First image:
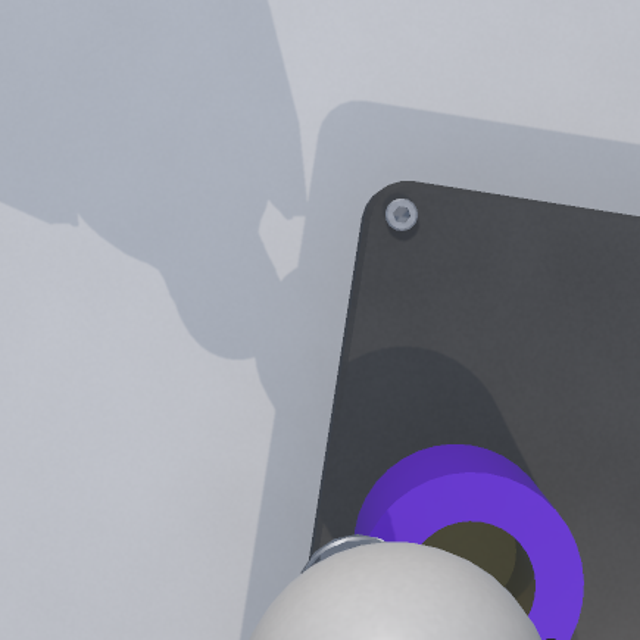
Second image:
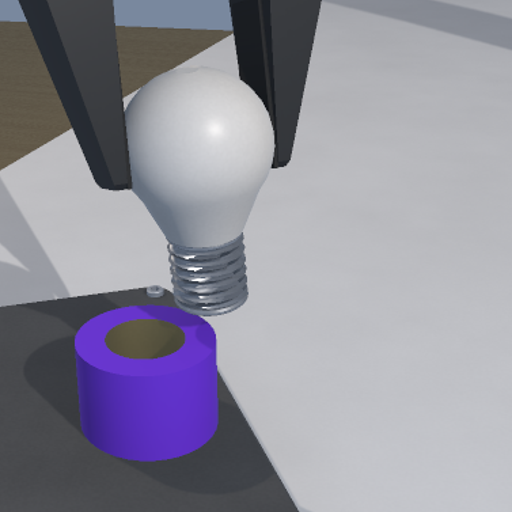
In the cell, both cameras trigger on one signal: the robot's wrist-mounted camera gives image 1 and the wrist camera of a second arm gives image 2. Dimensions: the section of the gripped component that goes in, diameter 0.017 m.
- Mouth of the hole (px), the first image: (470, 586)
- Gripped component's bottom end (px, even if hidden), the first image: (357, 596)
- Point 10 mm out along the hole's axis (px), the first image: (479, 610)
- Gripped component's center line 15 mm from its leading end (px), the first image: (370, 636)
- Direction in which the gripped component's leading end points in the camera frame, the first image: [-0.13, 0.01, 0.99]
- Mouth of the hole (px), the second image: (145, 338)
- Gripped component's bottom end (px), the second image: (211, 298)
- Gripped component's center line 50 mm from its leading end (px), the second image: (188, 84)
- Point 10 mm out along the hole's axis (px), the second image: (143, 298)
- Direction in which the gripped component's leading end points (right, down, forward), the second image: [0.14, 0.92, 0.36]
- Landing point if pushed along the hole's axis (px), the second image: (211, 325)
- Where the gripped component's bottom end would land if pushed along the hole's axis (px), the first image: (355, 581)
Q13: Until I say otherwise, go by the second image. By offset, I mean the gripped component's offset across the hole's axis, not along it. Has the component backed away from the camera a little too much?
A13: Yes
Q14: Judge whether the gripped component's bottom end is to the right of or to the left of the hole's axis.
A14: Right
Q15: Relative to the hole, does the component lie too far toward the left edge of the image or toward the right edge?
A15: It lies too far toward the right edge.
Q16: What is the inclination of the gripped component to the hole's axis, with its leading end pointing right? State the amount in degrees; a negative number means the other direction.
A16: +4
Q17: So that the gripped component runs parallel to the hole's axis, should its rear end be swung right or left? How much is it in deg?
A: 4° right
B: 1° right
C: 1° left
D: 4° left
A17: A
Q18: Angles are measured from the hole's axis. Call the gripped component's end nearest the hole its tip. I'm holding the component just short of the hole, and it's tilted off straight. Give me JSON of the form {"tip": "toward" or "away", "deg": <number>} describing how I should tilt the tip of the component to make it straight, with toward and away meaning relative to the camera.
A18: {"tip": "toward", "deg": 2}
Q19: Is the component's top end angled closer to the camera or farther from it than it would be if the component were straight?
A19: It's angled closer to the camera.
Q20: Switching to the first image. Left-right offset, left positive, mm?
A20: 15.2 mm
